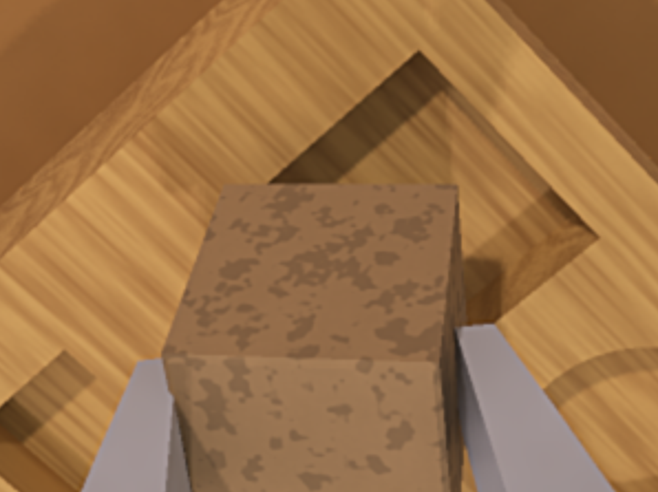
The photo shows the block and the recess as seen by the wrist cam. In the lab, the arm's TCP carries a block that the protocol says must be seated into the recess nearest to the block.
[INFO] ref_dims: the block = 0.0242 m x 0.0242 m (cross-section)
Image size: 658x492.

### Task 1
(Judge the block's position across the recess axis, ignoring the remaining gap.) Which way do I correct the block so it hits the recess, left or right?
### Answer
right
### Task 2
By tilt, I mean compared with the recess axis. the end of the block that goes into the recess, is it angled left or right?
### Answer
right
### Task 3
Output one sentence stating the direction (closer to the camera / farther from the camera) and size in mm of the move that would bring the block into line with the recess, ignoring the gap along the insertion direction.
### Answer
Move it 1.0 mm closer to the camera.
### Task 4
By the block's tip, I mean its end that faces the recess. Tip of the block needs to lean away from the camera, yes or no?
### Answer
Yes
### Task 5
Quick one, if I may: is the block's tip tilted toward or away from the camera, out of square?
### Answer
Toward
